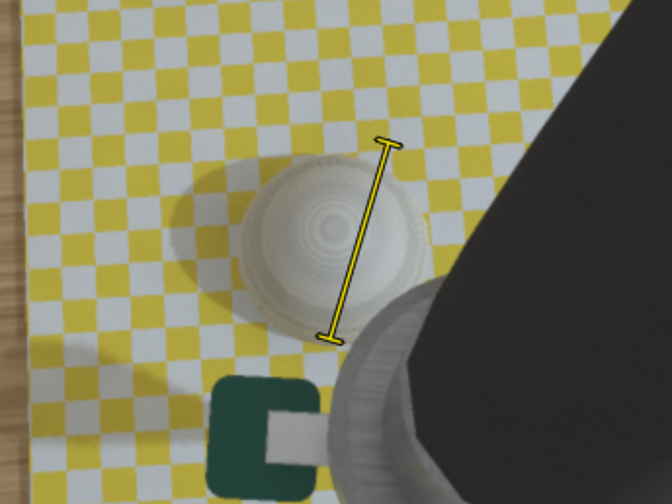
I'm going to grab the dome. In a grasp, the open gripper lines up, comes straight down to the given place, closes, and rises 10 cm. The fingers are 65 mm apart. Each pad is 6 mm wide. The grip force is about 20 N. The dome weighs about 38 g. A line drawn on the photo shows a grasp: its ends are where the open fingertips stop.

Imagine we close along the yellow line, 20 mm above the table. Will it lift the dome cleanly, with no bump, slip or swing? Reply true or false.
false
